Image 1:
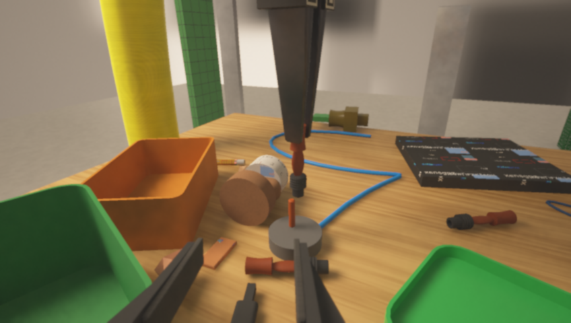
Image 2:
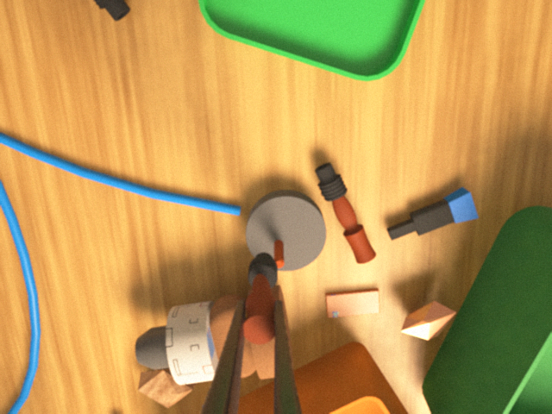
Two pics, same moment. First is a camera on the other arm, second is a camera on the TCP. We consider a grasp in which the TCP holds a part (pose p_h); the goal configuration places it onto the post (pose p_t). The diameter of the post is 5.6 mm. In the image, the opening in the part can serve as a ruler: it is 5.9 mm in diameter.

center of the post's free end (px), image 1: [291, 199]
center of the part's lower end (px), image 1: [298, 194]
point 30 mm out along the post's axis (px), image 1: [291, 167]
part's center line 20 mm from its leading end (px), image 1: [298, 174]
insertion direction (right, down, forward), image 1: [0.02, 0.92, 0.39]
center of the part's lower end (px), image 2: [263, 261]
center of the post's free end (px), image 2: [278, 264]
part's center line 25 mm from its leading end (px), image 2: [262, 284]
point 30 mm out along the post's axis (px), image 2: [279, 292]
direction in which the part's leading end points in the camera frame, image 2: [0.00, -0.33, 0.95]
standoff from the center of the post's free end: 1 mm
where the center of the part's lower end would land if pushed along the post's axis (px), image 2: [263, 260]
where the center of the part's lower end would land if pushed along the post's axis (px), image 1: [298, 196]

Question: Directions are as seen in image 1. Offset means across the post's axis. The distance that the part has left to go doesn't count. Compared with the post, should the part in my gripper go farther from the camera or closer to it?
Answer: It should go closer to the camera.

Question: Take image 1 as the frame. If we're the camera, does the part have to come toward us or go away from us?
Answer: toward us
